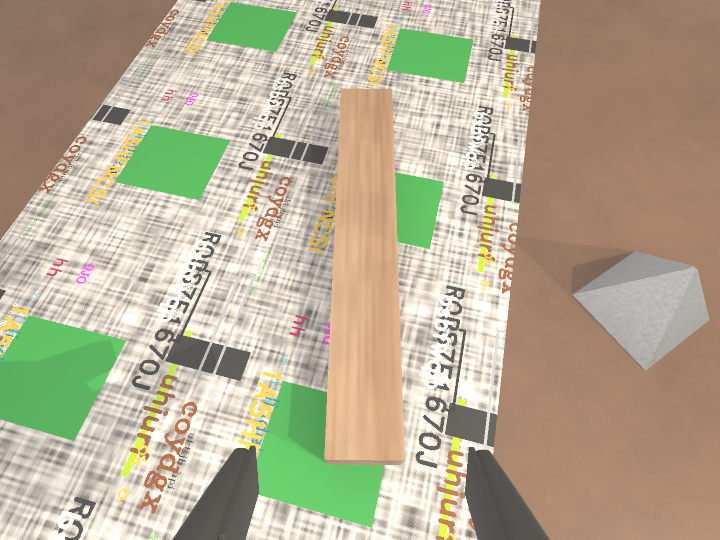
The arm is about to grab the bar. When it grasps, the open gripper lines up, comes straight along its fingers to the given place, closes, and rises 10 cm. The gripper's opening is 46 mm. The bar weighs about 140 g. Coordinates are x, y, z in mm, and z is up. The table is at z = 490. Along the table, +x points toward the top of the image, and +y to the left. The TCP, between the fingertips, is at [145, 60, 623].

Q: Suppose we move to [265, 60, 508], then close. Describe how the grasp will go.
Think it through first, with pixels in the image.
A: Open fingertips: [321, 255] and [401, 255]
Their height above the table: 18 mm
Way in: clear.
The fingers overlap it by 19 mm from their tips.
Width at the pads: 35 mm
Once gripped, the pads press on it head-on.
Weight: about 140 g
Center of mass: [365, 245]
The pads can hold that.
Answer: It's held firmly, and lifts cleanly.

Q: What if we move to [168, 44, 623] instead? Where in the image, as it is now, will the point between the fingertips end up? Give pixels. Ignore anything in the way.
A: [426, 365]

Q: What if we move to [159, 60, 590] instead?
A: [361, 427]

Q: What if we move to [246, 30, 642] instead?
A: [465, 82]

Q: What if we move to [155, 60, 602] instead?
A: [361, 436]

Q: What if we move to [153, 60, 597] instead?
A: [361, 446]

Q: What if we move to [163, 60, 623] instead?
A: [361, 388]
